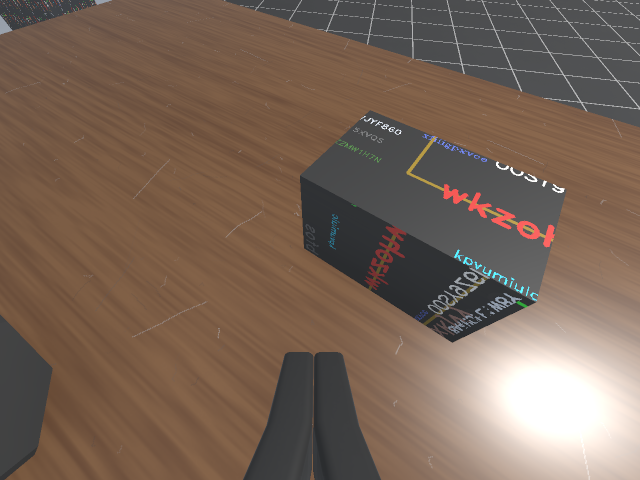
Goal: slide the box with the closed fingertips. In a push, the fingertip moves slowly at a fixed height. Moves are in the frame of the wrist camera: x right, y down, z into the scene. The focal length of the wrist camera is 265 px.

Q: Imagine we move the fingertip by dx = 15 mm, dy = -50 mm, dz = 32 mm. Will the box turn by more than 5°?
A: Yes

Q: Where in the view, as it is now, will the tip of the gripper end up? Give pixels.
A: (347, 233)

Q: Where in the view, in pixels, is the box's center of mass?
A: (410, 224)

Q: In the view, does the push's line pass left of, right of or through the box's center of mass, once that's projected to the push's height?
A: Left of it

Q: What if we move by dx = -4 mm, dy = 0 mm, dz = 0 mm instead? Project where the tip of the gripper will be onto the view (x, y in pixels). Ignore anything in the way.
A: (301, 377)

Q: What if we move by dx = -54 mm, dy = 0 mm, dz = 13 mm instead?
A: (177, 359)

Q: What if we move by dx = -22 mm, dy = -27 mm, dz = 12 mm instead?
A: (257, 292)

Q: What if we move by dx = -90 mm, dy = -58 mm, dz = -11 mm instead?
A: (15, 204)
